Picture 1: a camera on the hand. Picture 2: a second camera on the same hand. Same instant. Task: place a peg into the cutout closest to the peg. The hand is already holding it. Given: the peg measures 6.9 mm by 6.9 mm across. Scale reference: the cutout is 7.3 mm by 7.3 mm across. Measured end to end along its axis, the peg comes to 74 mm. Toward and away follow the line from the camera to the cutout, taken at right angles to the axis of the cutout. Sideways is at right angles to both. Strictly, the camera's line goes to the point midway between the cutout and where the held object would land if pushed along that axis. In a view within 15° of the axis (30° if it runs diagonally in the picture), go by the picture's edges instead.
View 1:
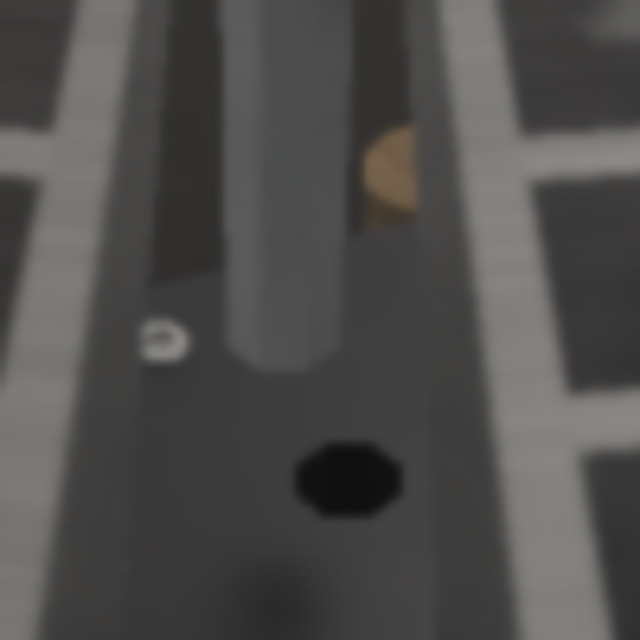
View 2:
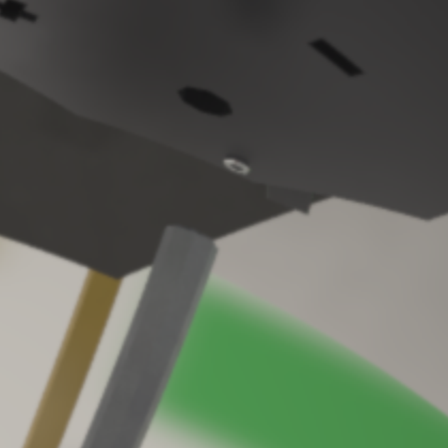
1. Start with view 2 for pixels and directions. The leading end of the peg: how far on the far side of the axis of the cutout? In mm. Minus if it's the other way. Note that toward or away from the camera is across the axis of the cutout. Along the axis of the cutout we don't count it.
2.0

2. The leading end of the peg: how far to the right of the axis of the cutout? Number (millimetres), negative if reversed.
3.9

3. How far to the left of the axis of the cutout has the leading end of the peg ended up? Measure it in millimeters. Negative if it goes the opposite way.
-3.9
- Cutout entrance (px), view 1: (348, 480)
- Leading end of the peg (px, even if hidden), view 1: (283, 334)
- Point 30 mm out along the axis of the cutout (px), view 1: (355, 236)
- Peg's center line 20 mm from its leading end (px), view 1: (286, 143)
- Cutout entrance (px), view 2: (205, 101)
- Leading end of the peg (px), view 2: (193, 235)
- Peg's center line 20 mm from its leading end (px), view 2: (142, 370)
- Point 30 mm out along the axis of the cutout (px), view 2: (140, 297)
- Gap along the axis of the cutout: 18.8 mm
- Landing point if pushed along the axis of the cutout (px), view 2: (230, 117)
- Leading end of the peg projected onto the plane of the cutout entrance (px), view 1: (284, 477)

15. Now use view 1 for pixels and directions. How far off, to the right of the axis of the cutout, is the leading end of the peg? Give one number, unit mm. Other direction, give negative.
-4.4

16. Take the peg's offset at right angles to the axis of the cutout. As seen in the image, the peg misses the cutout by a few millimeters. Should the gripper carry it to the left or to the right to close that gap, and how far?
To the right, 4.4 mm
